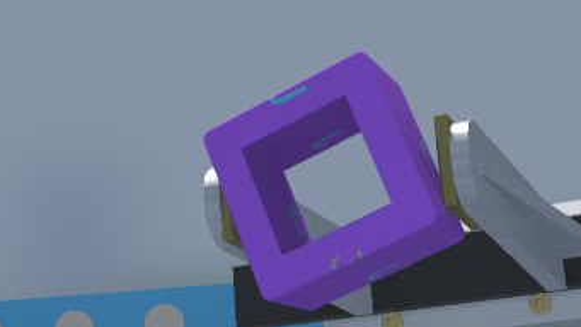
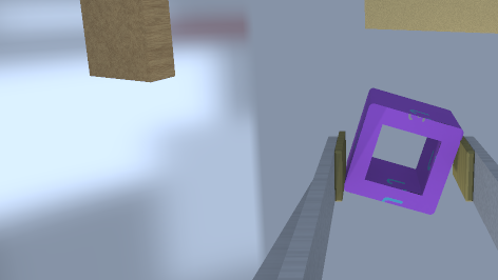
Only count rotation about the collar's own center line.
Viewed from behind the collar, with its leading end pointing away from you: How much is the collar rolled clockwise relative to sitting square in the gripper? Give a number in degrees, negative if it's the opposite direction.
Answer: 16.9

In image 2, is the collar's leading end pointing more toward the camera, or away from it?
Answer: away

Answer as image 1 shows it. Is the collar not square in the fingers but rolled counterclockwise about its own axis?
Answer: yes

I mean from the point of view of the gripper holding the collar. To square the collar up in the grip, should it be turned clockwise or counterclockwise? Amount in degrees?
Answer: 16.9 degrees counterclockwise
